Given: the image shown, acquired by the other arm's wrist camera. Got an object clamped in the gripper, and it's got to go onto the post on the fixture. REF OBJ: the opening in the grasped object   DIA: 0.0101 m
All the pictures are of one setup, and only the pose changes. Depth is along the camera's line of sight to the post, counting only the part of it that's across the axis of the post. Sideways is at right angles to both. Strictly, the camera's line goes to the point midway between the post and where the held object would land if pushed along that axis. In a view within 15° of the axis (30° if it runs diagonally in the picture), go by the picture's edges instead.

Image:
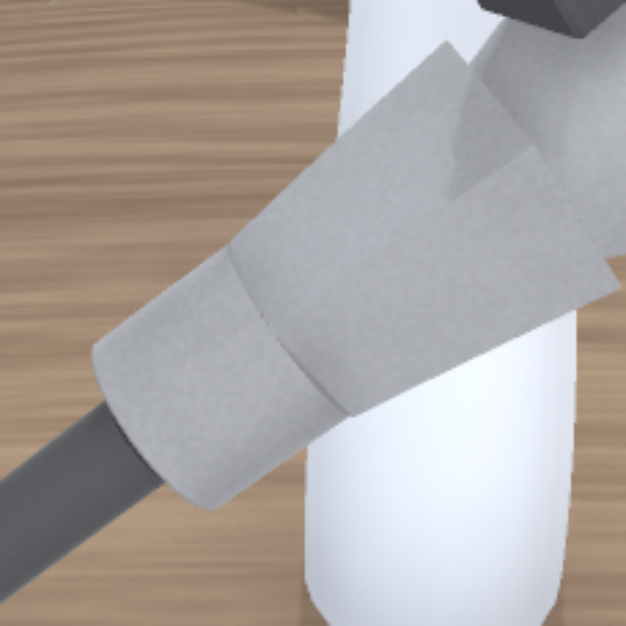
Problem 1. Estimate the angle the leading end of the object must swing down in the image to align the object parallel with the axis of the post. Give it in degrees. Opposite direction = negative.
0
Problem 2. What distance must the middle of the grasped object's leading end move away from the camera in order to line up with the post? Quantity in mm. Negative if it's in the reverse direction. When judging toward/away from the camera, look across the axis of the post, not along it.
0

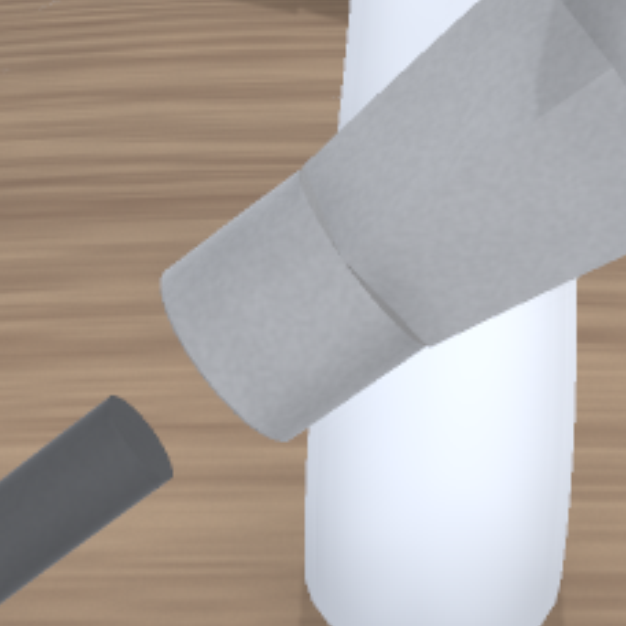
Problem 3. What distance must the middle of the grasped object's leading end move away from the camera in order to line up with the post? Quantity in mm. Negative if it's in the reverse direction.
1

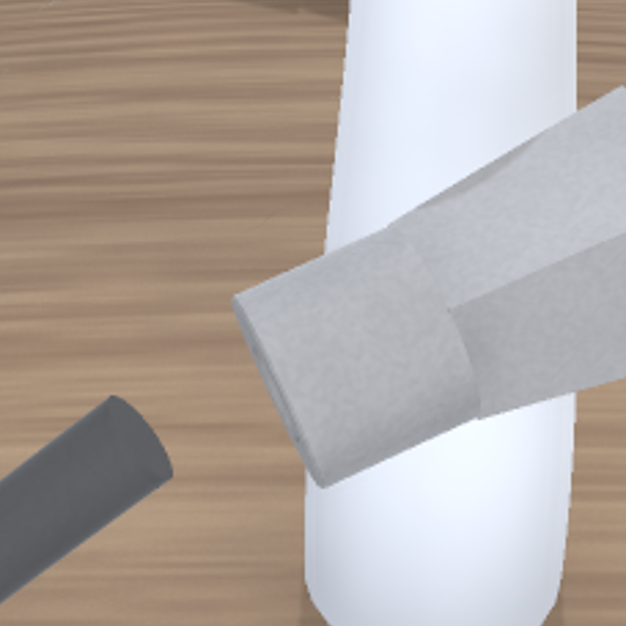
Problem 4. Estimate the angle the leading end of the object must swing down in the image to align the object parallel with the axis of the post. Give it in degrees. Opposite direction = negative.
10
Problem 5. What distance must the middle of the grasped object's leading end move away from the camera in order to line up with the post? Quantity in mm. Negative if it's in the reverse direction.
2

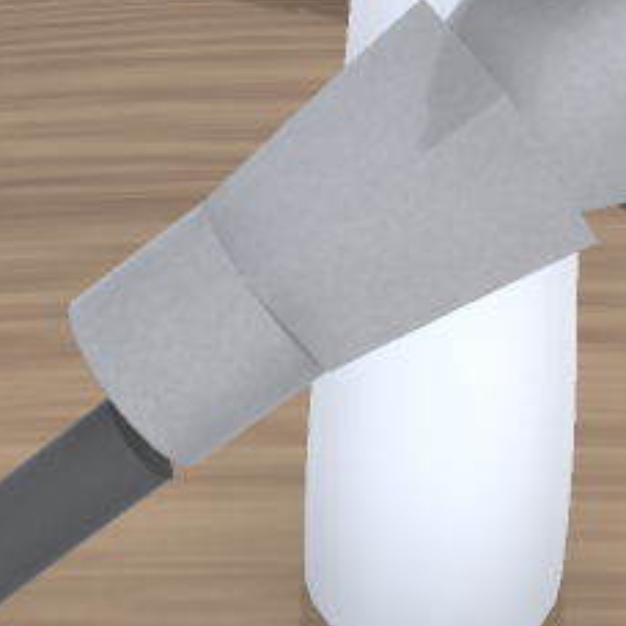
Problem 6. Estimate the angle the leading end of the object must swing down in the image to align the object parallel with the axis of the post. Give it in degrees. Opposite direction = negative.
0

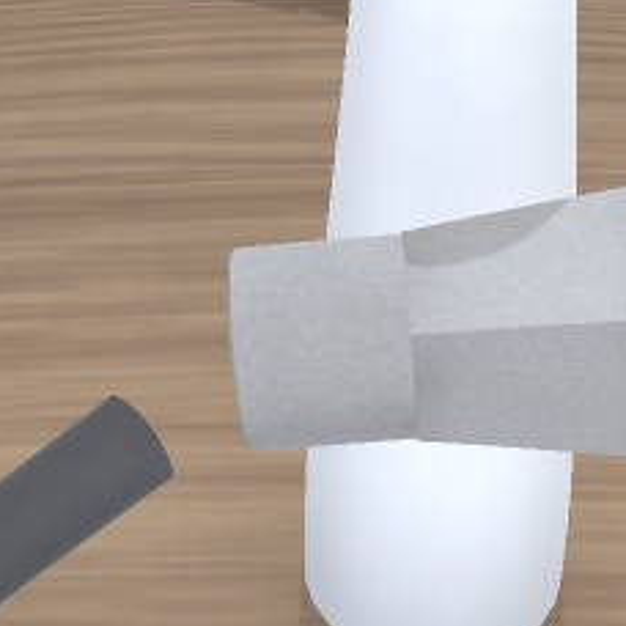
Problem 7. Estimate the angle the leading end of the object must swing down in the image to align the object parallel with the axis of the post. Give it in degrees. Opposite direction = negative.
30
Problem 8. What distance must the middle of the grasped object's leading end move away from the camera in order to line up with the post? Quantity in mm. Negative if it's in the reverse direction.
-3

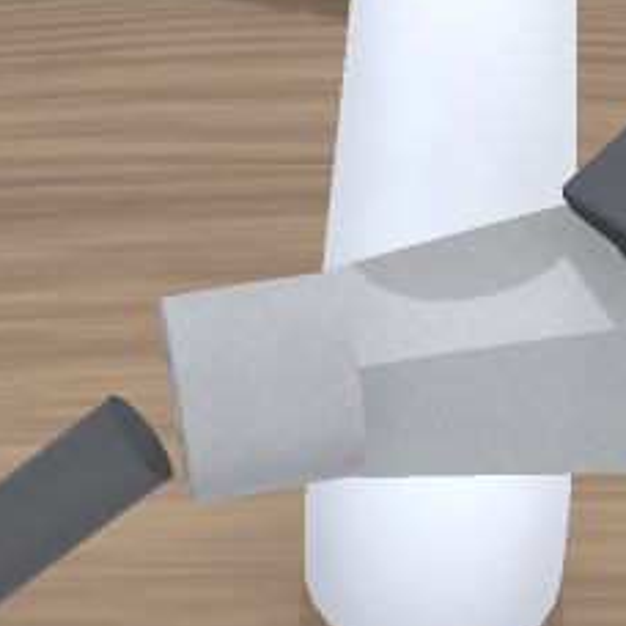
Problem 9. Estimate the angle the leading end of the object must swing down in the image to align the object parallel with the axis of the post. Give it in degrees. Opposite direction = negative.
26
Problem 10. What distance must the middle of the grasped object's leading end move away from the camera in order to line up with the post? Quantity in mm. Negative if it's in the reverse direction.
1

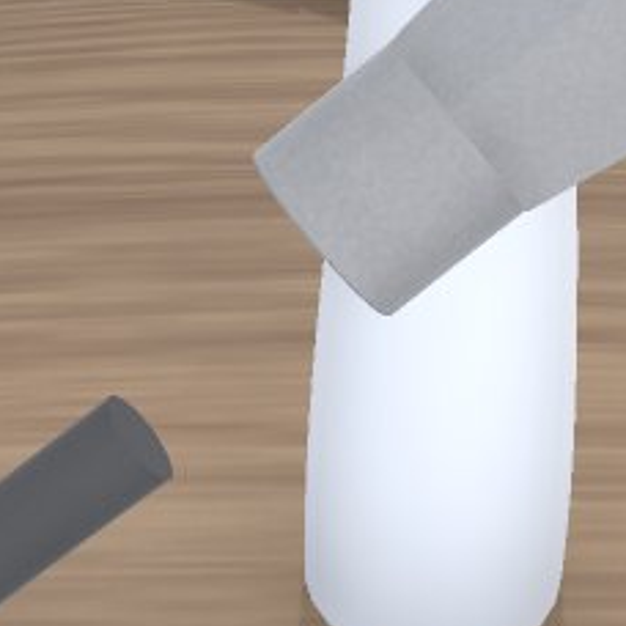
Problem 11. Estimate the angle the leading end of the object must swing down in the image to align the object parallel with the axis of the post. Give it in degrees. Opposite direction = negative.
-4

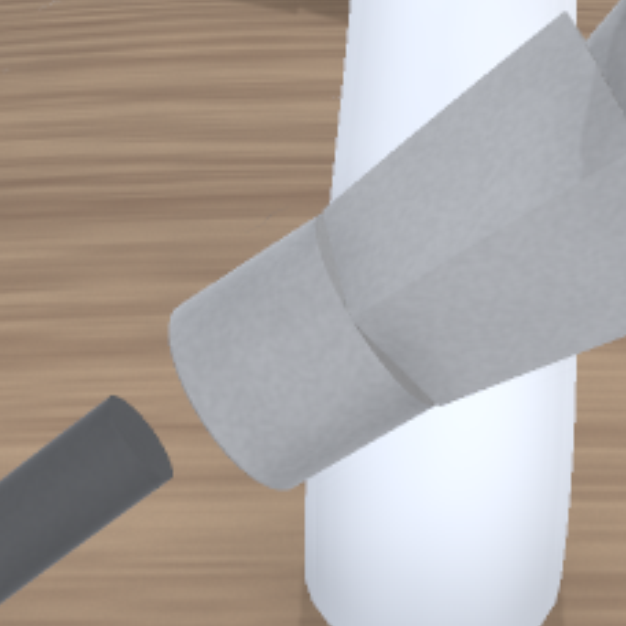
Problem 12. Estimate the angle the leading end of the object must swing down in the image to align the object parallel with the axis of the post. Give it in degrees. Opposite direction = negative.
3
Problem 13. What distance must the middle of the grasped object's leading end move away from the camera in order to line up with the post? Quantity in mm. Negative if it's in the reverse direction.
4
